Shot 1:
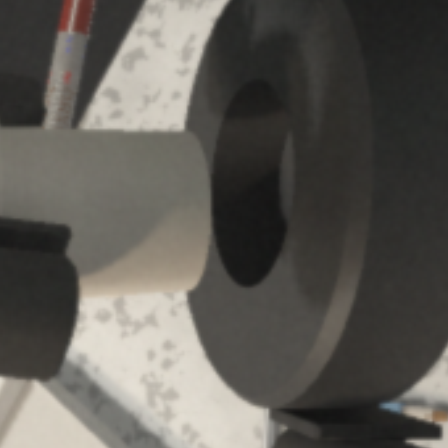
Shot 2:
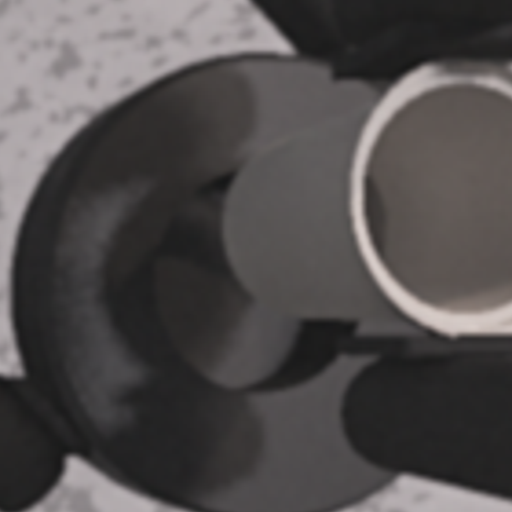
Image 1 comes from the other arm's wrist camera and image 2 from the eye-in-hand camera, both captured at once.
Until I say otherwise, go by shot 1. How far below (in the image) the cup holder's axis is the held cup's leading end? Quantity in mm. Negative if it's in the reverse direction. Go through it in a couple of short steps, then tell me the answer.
Leading end at (185, 211), cup holder at (246, 185)
Gap along the axis ≈ 11.4 mm
Pushed straight in, it lands at (258, 211)
Its miss has a component of 26.2 px toward the bottom of the picture
Scale that way ≈ 6.39 px/mm
Offset = 26.2 / 6.39 = 4.1 mm
Final answer: +4.1
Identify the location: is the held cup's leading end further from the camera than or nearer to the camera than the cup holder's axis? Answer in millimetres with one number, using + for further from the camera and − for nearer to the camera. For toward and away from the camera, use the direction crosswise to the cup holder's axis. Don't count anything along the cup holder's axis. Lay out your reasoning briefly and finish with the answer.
Shot 1: leading end at (185, 211), cup holder at (246, 185)
Shot 2: leading end at (306, 227), cup holder at (262, 280)
Let g be the gap along the axis, d the offset away from shot 1's camera, and s the offset downward in shot 1
s ≈ 4.1 mm
In shot 1 it looks 8.7 mm out along the axis: 0.93 g + 0.37 d - 0.01 s = 8.7
In shot 2 it looks -6.5 mm across the axis (down is positive): 0.85 d - 0.53 s = -6.5
Solving: g = 11.4 mm, d = -5.1 mm
Final answer: -5.1
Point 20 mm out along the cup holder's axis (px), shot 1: (121, 185)
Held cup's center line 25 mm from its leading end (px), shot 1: (22, 216)
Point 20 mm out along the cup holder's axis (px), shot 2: (344, 271)
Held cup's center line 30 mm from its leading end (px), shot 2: (474, 197)
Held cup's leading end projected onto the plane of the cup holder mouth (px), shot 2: (262, 235)
